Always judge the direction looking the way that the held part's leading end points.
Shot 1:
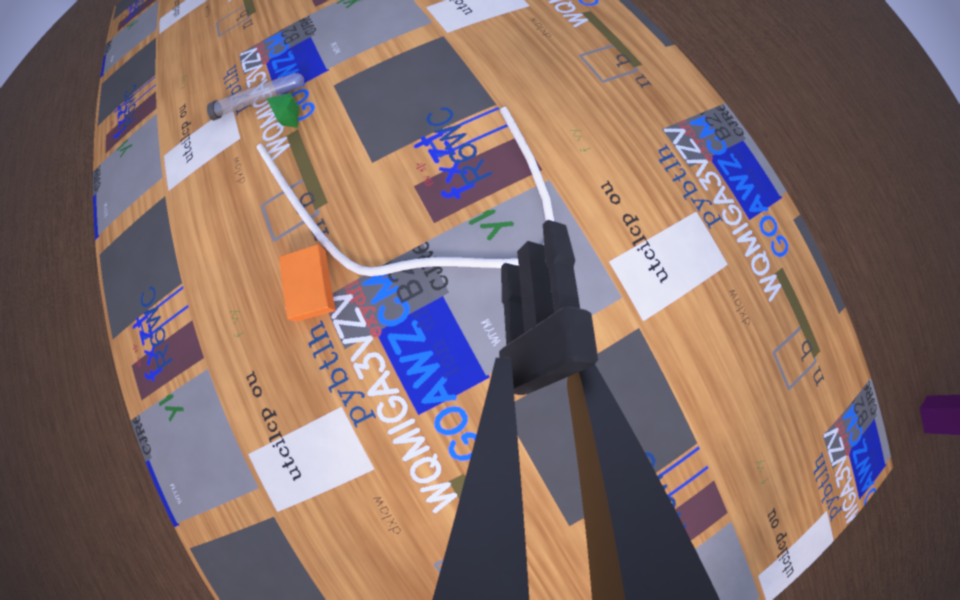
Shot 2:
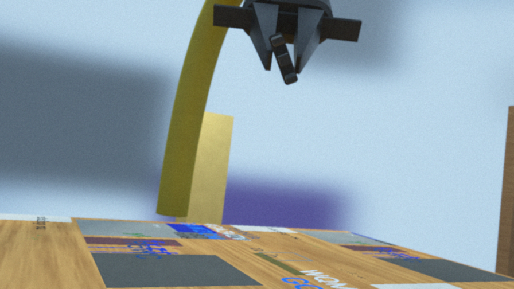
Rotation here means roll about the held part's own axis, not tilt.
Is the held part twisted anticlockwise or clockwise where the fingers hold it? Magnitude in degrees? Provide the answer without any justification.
clockwise, 27°

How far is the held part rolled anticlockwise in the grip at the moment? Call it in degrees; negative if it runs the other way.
-27
